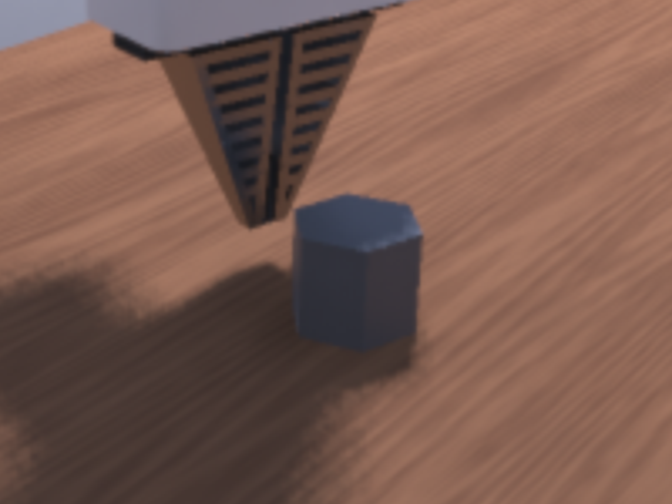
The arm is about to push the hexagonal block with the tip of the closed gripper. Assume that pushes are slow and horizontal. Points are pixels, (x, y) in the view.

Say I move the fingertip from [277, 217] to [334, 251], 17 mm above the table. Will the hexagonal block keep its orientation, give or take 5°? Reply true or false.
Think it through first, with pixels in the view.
In the view, it goes mostly right.
The center of mass is at [354, 270]. Projected to the push's height, it's at [354, 263].
The push's line passes through the center of mass.
Pushing right, through the center of mass, slides it with almost no turn.
Answer: true
